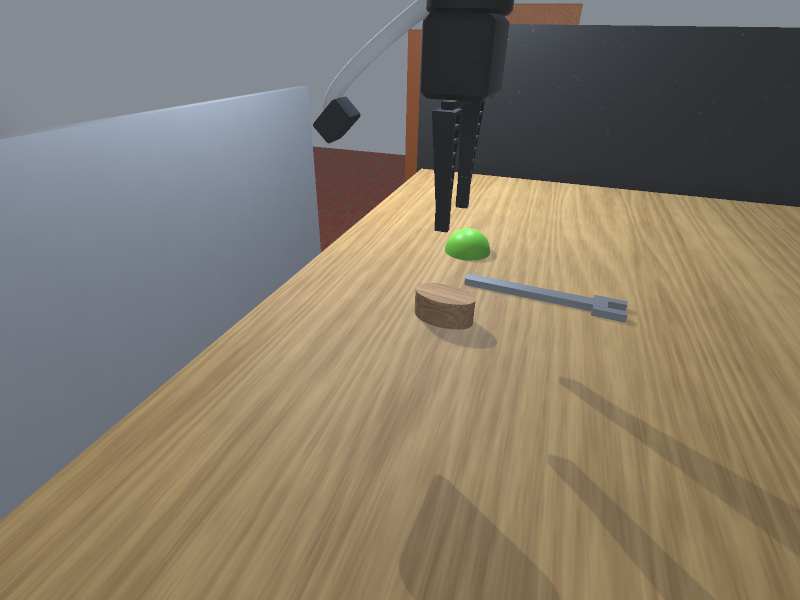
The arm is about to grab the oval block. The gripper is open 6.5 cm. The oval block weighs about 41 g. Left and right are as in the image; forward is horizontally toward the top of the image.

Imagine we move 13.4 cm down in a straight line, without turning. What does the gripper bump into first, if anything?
The table
